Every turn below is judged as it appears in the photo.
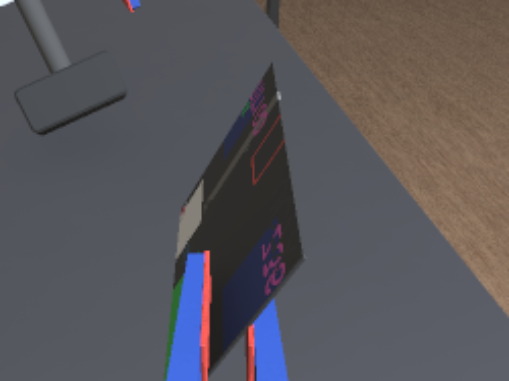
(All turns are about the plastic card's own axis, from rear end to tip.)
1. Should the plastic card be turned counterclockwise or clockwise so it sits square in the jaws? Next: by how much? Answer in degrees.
counterclockwise, 29.7°

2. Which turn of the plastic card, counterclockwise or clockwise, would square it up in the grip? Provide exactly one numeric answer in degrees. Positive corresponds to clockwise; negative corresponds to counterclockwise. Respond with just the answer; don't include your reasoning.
-29.7
